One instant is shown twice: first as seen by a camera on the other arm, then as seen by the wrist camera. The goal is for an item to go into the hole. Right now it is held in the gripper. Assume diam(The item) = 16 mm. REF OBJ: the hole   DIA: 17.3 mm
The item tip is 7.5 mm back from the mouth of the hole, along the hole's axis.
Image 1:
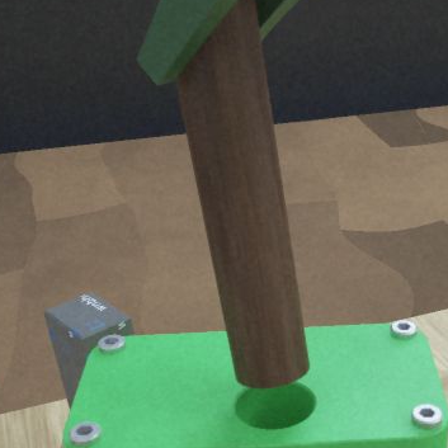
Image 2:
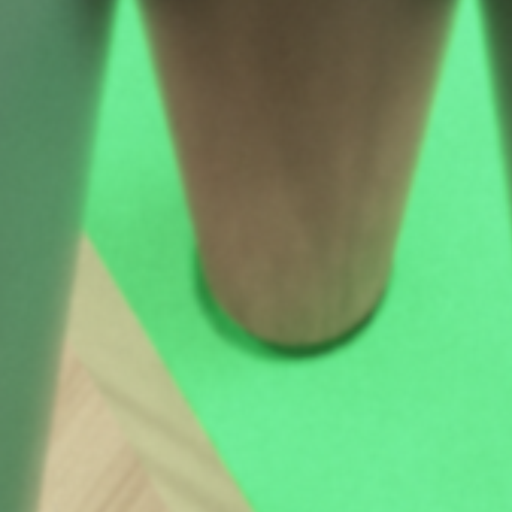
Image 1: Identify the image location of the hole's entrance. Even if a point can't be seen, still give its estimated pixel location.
(274, 403)

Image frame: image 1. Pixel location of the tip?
(272, 371)

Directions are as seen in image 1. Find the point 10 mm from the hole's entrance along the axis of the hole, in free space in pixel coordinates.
(271, 364)

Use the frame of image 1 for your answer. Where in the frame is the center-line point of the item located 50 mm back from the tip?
(229, 126)

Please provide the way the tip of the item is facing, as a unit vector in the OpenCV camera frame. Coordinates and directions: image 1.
[0.13, 0.88, 0.47]

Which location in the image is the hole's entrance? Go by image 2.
(290, 258)

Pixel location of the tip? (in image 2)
(296, 246)

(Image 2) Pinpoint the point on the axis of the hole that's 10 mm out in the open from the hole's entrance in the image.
(280, 252)

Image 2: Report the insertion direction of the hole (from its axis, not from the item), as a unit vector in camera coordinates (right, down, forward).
[0.09, 0.25, 0.96]

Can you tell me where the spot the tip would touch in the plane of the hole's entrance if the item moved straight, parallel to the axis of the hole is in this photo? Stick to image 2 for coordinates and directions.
(303, 250)

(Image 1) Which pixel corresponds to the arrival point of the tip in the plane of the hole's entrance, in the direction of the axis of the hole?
(274, 399)

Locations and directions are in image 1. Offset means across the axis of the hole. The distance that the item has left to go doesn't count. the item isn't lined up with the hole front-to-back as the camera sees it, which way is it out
back, away from the camera

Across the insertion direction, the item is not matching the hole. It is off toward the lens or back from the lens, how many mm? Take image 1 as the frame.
Back from the lens, 1.3 mm.

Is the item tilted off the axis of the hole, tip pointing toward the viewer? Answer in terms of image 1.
Yes

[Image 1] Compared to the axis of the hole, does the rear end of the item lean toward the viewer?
No

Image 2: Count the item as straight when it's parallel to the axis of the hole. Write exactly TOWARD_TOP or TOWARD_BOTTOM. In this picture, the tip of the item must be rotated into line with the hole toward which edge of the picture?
TOWARD_TOP

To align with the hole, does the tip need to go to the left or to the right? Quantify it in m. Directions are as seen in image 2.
Left, 0.0011 m
